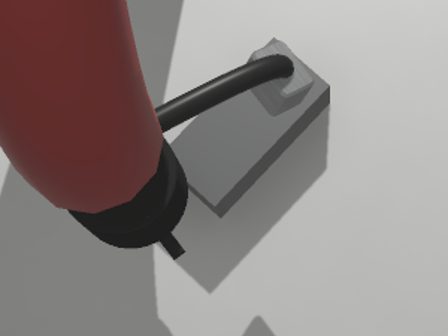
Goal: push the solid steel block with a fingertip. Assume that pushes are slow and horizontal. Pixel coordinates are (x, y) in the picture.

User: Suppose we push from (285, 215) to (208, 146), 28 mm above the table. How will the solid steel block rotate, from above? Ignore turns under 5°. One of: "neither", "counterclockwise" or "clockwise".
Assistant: clockwise
